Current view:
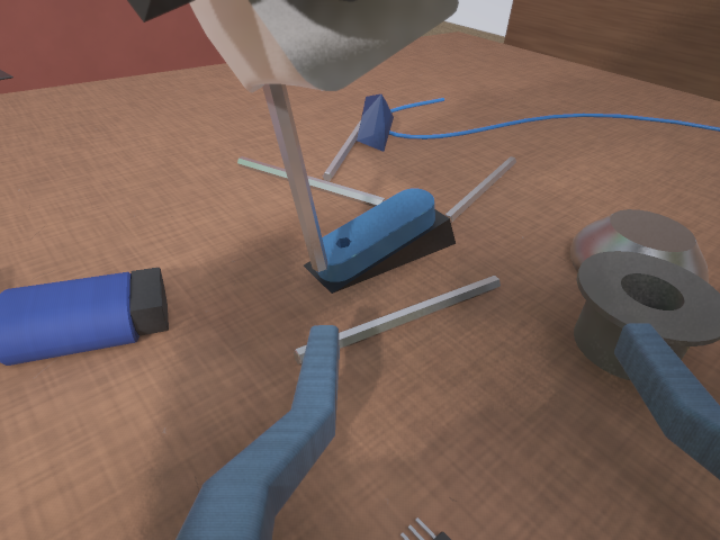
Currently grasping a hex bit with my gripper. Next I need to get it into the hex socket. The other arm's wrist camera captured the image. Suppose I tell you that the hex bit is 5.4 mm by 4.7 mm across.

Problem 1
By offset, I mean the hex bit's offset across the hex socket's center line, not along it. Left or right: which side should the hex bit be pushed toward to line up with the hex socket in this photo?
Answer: right

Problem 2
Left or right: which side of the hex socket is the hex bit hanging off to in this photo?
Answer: left

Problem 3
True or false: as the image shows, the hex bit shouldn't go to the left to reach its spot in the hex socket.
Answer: True

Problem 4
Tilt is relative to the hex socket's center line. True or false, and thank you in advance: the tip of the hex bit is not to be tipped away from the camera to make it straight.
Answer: True

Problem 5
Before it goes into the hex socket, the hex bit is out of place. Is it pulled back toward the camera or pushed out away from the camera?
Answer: Pulled back

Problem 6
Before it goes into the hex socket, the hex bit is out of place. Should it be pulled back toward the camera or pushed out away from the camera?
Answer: Pushed out
